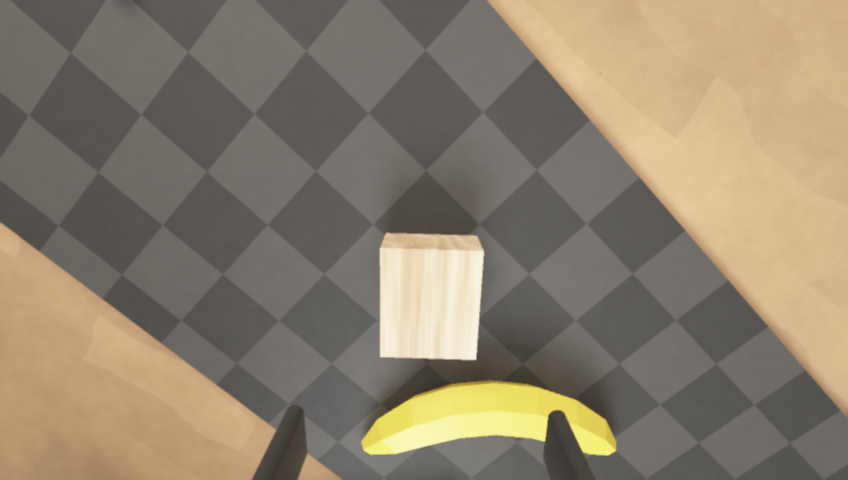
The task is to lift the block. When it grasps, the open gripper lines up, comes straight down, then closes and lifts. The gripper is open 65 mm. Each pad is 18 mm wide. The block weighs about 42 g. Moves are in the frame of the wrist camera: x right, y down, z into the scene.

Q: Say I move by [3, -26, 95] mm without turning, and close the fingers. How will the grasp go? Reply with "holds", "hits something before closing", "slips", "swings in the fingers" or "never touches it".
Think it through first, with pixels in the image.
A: Open fingertips: [366, 291] and [493, 293]
Their height above the table: 11 mm
Way in: clear.
The fingers overlap it by 15 mm from their tips.
Width at the pads: 47 mm
Once gripped, the pads press on it head-on.
Weight: about 42 g
Center of mass: [429, 294], 0 mm horizontally from the middle of where it's gripped
The pads can hold that.
Answer: holds

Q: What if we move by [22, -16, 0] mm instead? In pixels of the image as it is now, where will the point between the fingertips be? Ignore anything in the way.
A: [504, 373]

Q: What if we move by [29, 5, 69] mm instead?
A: [490, 367]
